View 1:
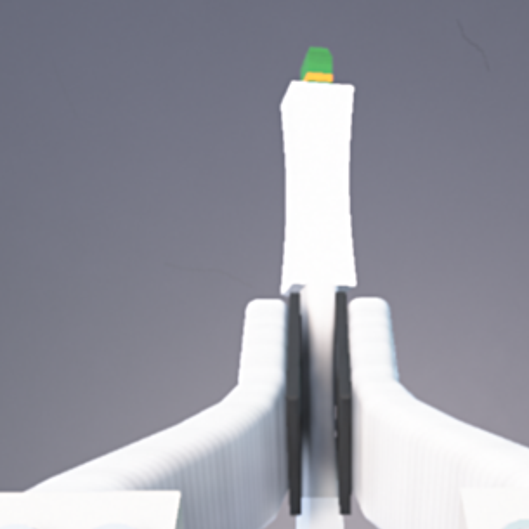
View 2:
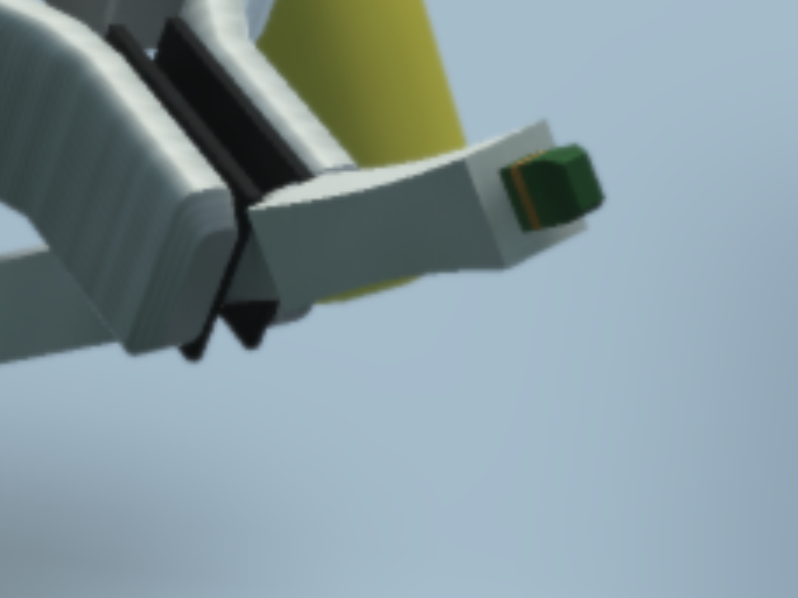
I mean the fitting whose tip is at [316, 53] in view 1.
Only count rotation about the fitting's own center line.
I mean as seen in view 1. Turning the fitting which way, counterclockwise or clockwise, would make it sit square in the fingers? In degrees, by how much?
11.9° counterclockwise
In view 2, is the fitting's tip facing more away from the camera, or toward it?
Toward
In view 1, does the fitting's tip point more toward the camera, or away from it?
Away
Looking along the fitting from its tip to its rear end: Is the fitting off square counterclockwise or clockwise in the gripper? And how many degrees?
11.9° counterclockwise
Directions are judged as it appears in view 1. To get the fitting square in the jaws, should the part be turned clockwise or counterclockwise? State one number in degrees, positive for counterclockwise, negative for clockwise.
+11.9
